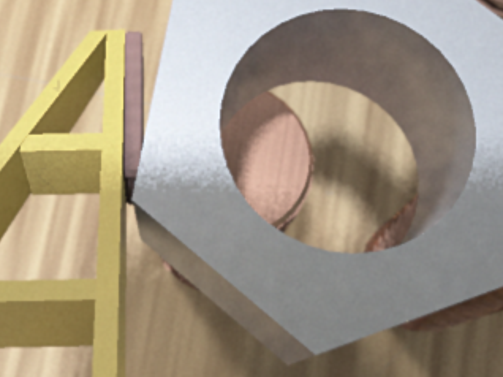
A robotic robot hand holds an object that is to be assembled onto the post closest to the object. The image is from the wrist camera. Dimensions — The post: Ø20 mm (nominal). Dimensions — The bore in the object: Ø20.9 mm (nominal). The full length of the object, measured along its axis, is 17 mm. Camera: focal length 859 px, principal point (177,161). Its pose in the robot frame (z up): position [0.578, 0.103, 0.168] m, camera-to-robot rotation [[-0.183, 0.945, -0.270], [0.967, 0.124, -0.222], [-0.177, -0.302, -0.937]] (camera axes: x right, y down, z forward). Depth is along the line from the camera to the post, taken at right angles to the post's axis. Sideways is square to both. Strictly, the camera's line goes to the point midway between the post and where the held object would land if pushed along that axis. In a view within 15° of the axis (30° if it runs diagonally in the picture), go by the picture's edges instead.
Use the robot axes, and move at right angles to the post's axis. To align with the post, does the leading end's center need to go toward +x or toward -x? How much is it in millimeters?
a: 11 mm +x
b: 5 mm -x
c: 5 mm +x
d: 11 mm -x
b

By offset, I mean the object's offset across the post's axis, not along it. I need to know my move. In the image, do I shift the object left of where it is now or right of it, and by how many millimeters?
Left of it, 9 mm

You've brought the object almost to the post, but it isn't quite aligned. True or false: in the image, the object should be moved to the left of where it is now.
True
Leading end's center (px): (314,179)

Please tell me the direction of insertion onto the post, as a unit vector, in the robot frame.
[0.00, -0.18, -0.98]

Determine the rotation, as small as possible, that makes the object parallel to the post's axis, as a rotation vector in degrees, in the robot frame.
[0, 0, 0]
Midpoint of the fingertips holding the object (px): (316,45)
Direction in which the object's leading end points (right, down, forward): [0.00, 0.27, 0.96]
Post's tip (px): (231,157)
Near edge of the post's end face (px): (202,227)
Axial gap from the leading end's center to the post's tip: 13 mm
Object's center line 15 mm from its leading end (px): (342,133)
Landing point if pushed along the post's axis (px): (297,207)
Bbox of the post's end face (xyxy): [154, 84, 309, 233]

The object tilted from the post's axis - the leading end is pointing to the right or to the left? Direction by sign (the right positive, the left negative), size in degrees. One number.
0.0

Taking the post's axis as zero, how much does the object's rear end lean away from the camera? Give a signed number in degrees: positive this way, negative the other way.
0.0

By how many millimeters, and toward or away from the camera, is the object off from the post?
3 mm toward the camera.
